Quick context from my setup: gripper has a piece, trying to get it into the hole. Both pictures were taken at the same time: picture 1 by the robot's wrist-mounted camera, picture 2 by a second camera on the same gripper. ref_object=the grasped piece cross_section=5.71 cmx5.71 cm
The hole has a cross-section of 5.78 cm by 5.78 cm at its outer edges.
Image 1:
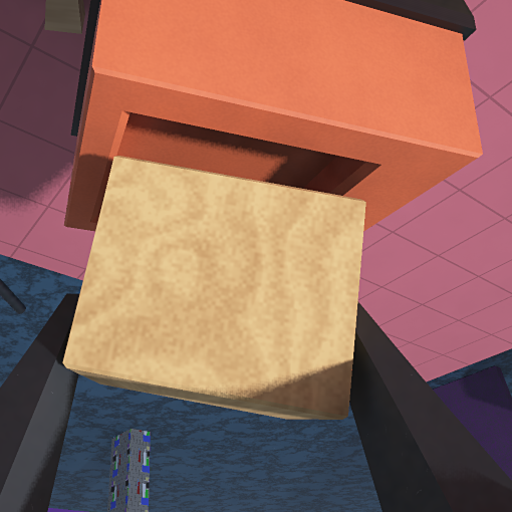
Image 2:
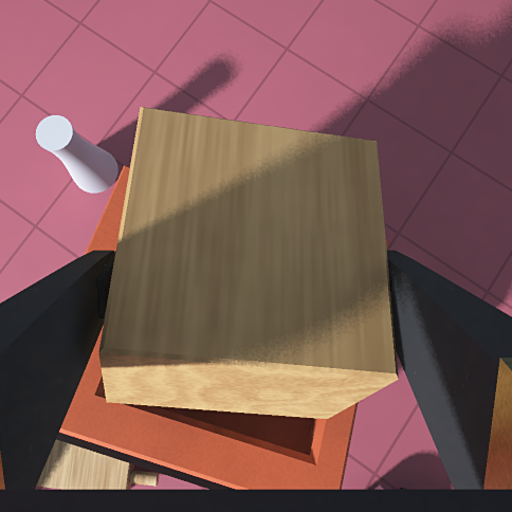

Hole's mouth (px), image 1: (216, 197)
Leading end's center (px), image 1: (227, 219)
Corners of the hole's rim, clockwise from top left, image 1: (130, 117), (369, 167), (270, 248), (97, 220)
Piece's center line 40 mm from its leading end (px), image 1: (202, 366)
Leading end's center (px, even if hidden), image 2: (225, 305)
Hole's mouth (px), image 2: (236, 319)
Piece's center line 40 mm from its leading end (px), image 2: (252, 245)
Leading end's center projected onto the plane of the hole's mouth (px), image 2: (225, 311)
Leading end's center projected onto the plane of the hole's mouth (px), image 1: (227, 201)
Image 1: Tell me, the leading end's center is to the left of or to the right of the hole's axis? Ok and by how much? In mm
Right, 3.3 mm
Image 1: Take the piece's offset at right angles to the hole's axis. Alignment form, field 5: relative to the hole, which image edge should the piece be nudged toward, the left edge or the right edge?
Left edge
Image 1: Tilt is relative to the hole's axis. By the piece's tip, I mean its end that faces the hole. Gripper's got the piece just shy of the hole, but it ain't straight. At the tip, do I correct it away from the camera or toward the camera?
Away
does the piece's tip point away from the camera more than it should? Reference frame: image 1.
no
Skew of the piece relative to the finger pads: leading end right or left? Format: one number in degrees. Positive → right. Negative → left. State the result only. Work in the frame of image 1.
10
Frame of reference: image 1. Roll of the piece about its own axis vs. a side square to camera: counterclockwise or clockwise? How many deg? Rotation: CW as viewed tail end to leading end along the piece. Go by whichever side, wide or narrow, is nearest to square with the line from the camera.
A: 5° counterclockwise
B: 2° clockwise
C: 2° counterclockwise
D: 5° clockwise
B
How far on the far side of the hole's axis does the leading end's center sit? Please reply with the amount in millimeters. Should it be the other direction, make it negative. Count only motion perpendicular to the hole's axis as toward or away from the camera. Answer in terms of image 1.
2.7
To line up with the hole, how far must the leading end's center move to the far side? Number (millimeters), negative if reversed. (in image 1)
-2.7
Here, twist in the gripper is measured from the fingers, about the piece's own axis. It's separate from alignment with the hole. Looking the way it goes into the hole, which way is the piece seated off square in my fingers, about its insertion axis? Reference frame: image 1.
Clockwise
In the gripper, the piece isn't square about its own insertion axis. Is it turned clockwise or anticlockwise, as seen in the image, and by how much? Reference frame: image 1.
clockwise, 2°
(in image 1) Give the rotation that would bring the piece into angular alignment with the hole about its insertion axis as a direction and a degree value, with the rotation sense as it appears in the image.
clockwise 13 deg
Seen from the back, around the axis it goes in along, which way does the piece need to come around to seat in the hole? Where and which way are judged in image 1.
Clockwise
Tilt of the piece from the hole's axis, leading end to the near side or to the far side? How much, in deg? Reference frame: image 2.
Near side, 4°
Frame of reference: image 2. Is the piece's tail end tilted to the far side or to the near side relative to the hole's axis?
Far side
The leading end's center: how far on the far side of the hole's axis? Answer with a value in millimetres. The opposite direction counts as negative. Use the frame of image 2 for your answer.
2.2
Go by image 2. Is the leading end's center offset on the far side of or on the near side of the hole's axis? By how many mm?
Far side, 2.2 mm
